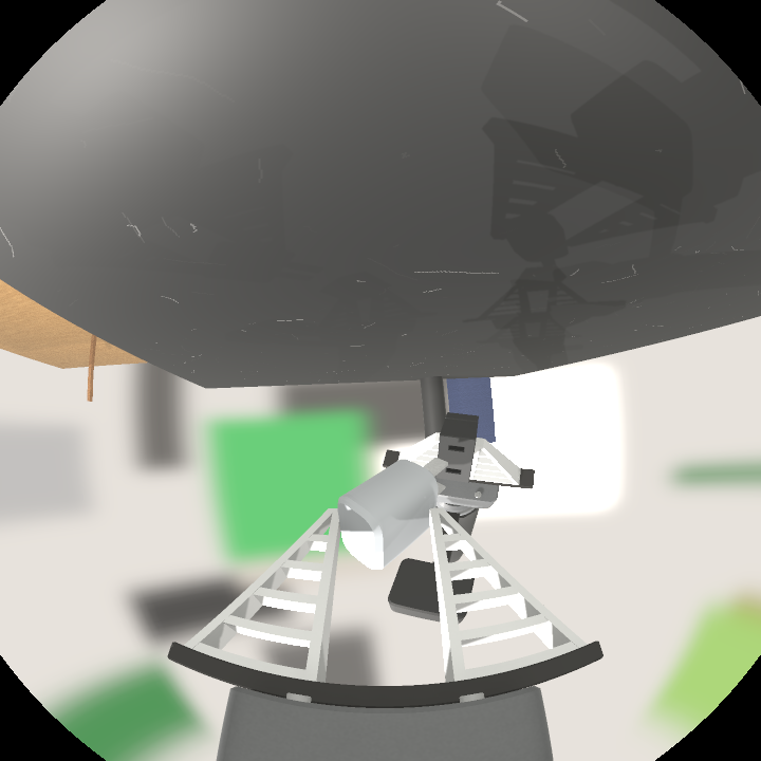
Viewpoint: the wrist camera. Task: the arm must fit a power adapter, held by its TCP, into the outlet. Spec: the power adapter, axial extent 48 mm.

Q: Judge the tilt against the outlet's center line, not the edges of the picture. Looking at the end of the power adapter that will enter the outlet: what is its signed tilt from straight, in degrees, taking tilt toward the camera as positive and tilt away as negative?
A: 4.0°

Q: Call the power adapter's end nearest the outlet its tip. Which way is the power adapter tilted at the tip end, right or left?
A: Right

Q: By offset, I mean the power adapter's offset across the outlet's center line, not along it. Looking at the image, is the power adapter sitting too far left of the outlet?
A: Yes

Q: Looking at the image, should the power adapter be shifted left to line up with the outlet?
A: No
